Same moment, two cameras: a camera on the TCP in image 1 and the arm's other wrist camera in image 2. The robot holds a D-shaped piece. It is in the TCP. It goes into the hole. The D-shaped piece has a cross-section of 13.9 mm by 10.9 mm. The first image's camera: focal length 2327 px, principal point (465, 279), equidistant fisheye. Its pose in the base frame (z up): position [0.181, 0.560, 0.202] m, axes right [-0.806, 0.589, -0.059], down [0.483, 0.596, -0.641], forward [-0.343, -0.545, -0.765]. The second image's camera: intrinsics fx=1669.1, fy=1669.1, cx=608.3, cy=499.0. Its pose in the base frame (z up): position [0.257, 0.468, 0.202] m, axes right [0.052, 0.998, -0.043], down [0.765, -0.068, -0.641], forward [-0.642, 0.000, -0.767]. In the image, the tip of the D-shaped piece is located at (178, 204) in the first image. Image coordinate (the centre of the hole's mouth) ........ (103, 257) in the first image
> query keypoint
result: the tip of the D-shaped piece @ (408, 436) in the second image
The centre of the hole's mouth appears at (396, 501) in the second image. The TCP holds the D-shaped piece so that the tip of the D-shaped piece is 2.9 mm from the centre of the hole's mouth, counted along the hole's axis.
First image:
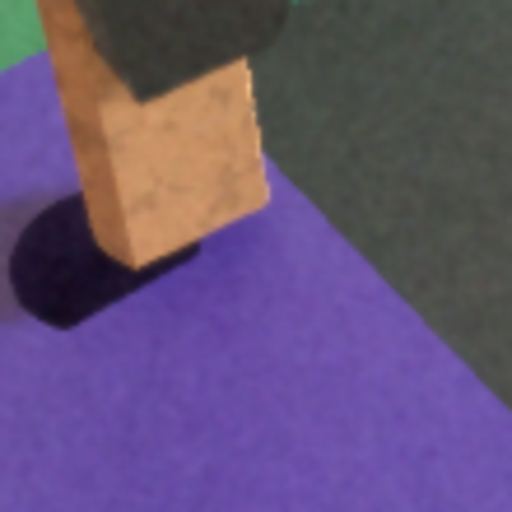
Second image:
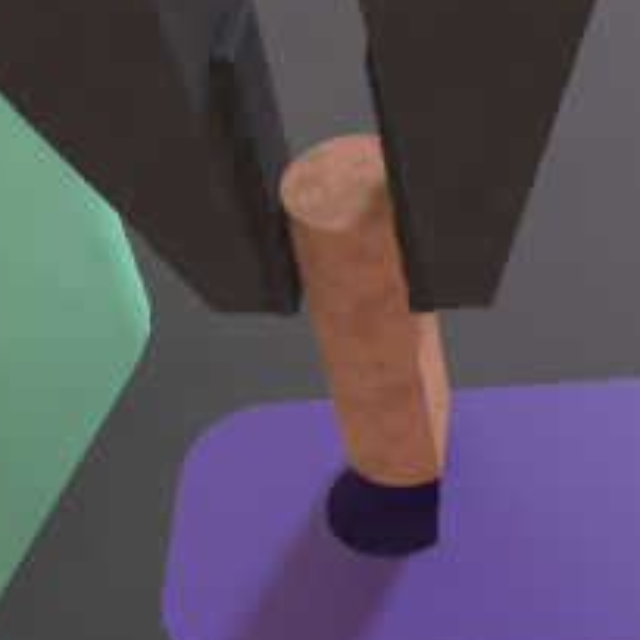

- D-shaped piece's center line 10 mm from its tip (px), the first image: (159, 113)
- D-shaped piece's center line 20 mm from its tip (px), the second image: (380, 298)
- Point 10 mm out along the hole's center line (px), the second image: (382, 438)
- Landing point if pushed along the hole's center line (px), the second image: (412, 454)
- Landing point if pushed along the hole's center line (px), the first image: (184, 228)

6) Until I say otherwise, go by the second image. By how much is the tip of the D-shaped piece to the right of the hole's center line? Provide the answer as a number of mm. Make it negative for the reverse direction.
2.7

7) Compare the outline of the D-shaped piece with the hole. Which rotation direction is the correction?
Counterclockwise

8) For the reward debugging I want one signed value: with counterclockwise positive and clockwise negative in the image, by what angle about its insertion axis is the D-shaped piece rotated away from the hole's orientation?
-3.9°

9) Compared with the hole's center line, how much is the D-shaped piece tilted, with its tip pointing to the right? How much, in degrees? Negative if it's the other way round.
0.2

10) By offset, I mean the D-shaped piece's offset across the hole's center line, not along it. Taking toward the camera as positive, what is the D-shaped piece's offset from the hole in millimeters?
-6.1 mm

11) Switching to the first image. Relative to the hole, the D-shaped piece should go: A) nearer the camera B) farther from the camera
A

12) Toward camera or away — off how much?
0.9 mm away from the camera.
